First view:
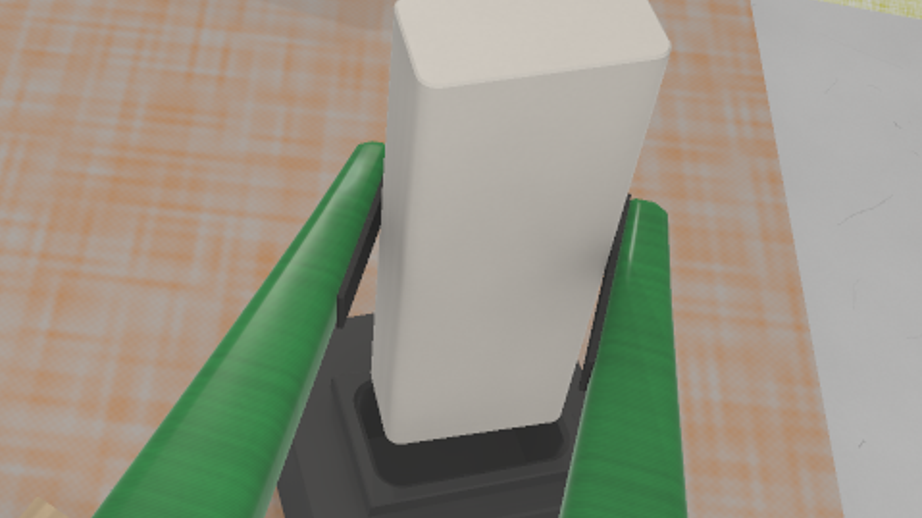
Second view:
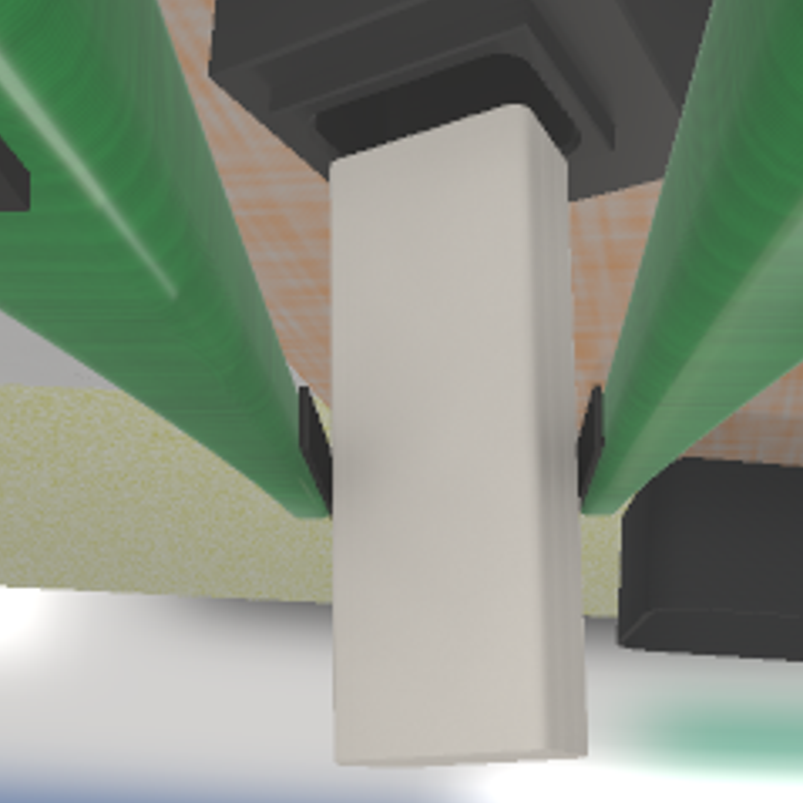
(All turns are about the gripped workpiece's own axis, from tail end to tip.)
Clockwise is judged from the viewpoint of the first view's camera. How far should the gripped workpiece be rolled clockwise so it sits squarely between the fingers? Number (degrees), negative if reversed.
27.4
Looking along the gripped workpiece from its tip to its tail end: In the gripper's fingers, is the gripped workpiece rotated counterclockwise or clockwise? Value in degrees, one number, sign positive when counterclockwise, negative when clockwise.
-27.4
